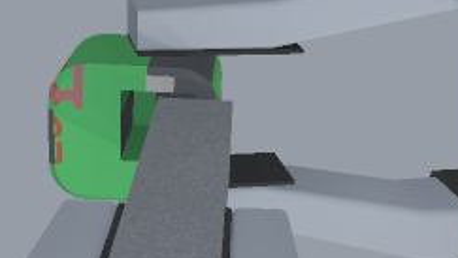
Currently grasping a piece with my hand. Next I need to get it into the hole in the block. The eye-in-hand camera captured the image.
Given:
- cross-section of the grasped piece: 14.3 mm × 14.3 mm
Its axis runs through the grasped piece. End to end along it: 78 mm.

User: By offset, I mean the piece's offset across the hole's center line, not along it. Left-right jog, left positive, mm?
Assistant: 7.1 mm

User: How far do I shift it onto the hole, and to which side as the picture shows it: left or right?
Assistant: 7.1 mm to the left
